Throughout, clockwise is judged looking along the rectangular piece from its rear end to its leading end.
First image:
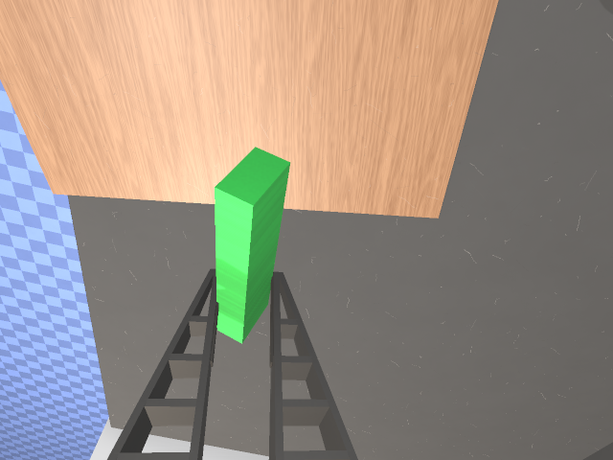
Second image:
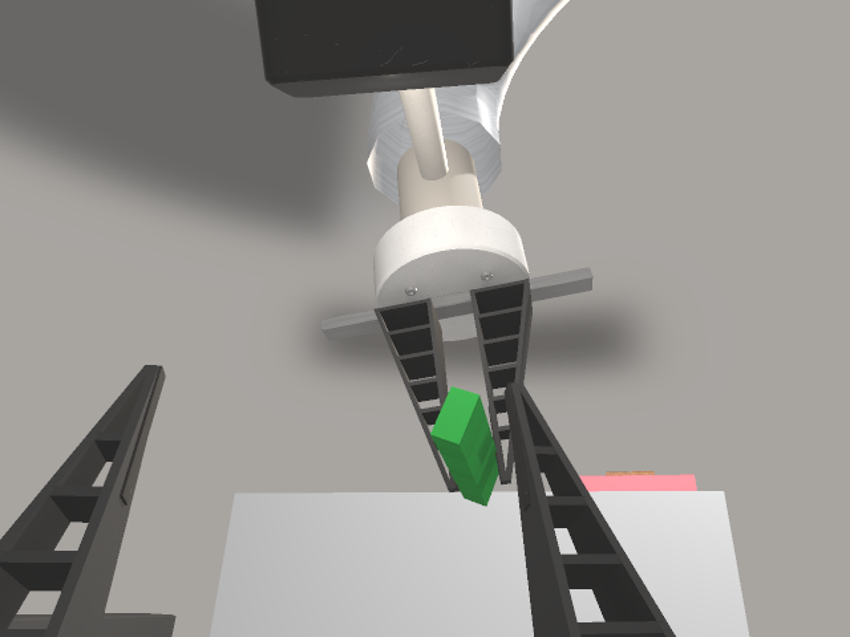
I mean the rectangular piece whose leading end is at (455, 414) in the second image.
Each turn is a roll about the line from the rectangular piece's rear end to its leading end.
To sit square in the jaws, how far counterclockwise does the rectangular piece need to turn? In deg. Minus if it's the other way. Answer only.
-28.8
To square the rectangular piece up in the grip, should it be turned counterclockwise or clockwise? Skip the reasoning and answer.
Clockwise
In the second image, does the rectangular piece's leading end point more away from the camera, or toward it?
Toward
